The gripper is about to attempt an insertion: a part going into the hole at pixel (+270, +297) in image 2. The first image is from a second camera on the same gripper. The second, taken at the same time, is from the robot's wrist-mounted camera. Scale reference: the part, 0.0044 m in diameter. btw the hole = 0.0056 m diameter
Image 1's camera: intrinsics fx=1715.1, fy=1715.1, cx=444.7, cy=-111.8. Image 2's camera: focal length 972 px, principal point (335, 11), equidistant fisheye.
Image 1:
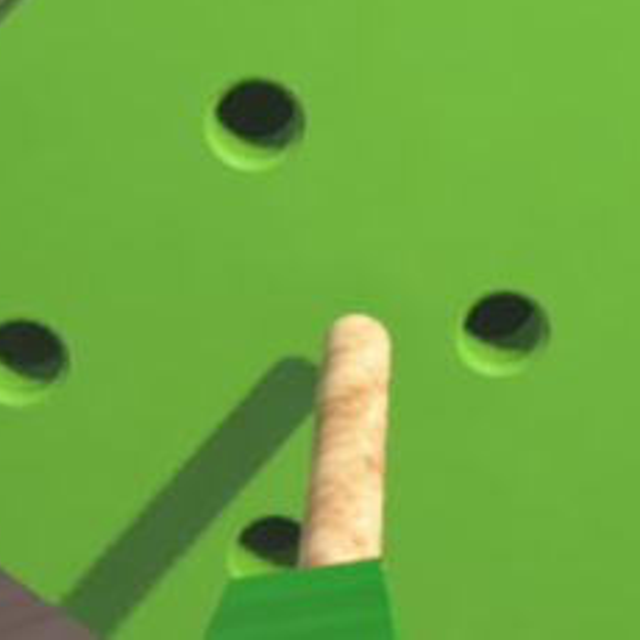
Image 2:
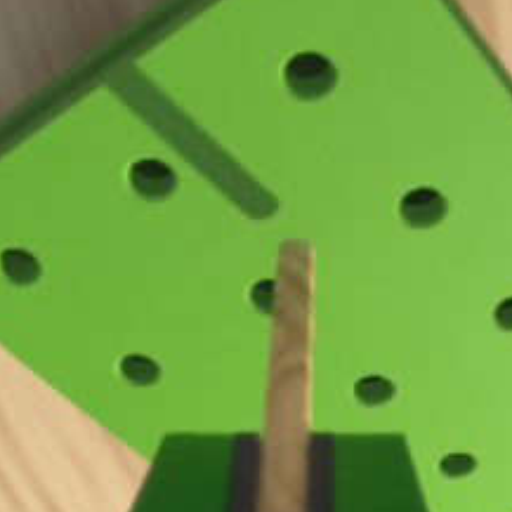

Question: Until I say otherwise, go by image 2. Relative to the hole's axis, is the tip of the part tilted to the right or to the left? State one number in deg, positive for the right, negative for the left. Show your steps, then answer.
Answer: Tip at (295, 253)
30 mm back along its center line: (286, 426)
If it were straight, that would be at (304, 448)
The difference has a component of 17.9 px to the left
At about 10.69 px/mm, that's 17.9 / 10.69 = 1.7 mm
Its tail end leans asin(1.7 / 30) = 3° that way, so its tip points to the right
Answer: 3

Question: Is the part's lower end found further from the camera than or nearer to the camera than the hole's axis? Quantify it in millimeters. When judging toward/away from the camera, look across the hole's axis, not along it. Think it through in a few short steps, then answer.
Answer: Image 2: tip at (295, 253), hole at (270, 297)
Image 1: tip at (355, 344), hole at (503, 333)
Let g be the gap along the axis, d the offset away from image 2's camera, and s the offset to the right in image 2
s ≈ 3.2 mm
In image 2 it looks -5.2 mm out along the axis: 0.67 g + 0.75 d - 0.01 s = -5.2
In image 1 it looks -9.6 mm across the axis (right is positive): 1.0 d + 0.07 s = -9.6
Solving: g = 3.3 mm, d = -9.8 mm
Answer: nearer, 9.8 mm

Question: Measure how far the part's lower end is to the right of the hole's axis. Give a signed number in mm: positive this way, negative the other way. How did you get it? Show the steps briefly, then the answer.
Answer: Tip at (295, 253), hole at (270, 297)
Gap along the axis ≈ 3.3 mm
Pushed straight in, it lands at (295, 236)
Its miss has a component of 26.0 px to the right
Scale that way ≈ 8.06 px/mm
Offset = 26.0 / 8.06 = 3.2 mm
Answer: 3.2

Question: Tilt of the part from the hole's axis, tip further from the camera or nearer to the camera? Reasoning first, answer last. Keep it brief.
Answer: If it were straight, the part would be seen about 39° from end-on
It's seen about 33° from end-on
Its tail end leans 39 - 33 = 6° nearer to the camera, so its tip points further from the camera
Answer: further

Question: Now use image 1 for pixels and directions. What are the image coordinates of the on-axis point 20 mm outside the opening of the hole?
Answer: (548, 509)

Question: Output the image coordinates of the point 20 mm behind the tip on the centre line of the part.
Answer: (339, 554)

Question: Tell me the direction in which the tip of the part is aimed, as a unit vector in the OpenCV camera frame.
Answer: [0.00, -0.33, 0.95]

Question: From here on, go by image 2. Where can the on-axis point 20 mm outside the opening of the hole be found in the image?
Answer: (272, 413)

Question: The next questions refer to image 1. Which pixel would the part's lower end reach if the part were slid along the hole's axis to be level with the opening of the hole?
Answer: (353, 319)

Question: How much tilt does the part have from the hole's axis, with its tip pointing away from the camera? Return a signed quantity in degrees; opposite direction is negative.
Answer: -3

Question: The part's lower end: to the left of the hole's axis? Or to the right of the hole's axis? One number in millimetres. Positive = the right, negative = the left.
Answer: -9.9
